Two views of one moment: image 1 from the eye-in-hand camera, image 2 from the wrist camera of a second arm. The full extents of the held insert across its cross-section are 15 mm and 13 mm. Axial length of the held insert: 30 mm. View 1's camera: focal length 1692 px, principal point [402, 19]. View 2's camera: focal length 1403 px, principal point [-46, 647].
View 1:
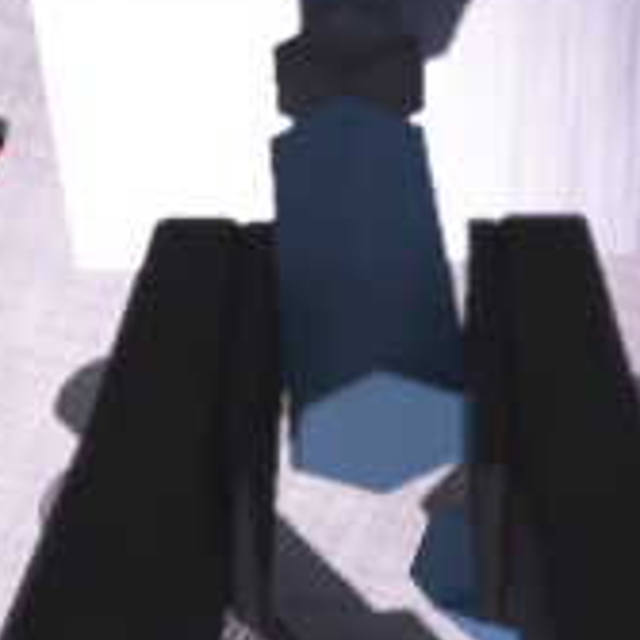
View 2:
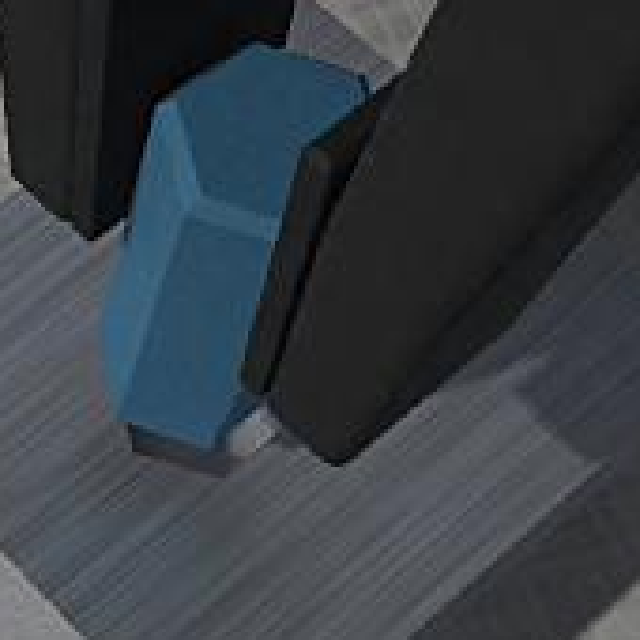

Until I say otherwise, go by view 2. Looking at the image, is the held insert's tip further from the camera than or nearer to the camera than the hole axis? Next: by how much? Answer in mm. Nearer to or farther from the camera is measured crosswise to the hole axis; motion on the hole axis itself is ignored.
Nearer, 2 mm

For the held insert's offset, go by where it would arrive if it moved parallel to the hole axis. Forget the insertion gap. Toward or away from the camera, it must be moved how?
Away from the camera

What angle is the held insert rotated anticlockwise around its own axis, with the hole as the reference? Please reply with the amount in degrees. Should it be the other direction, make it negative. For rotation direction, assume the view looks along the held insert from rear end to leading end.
0

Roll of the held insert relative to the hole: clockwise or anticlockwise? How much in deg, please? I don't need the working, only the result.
0°

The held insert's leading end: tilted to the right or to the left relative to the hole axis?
Left

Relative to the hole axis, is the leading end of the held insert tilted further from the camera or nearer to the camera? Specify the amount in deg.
Further, 3°
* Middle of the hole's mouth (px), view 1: [349, 78]
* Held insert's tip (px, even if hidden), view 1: [345, 158]
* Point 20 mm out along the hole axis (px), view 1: [349, 238]
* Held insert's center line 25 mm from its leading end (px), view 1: [374, 382]
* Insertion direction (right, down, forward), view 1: [-0.03, -0.59, 0.81]
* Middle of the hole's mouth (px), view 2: [199, 398]
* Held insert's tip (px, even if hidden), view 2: [184, 368]
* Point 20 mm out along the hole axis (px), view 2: [238, 259]
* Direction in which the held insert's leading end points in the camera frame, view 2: [-0.03, 0.27, 0.96]
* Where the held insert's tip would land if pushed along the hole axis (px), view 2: [173, 414]
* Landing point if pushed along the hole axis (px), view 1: [345, 102]
